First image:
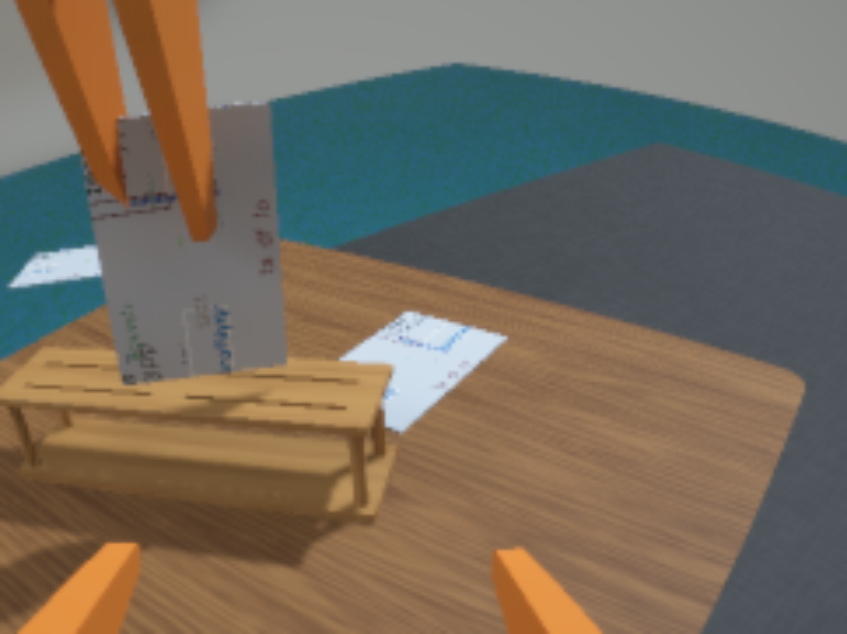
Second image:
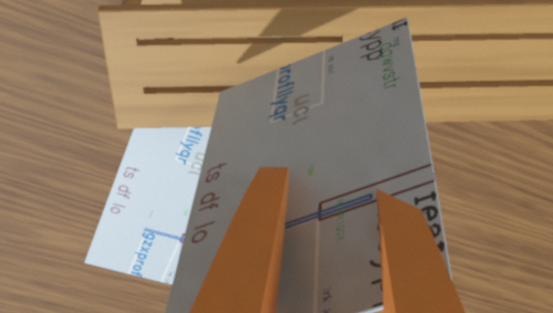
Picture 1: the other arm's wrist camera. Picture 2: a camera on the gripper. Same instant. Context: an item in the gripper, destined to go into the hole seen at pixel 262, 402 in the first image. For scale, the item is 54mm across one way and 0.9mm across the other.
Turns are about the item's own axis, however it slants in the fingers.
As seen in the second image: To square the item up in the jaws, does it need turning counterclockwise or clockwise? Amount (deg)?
25.9° clockwise

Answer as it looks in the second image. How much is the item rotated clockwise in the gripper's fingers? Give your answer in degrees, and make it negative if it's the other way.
-25.9

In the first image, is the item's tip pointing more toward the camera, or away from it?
away

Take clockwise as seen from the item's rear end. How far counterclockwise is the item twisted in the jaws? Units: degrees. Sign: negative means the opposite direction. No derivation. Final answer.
25.9
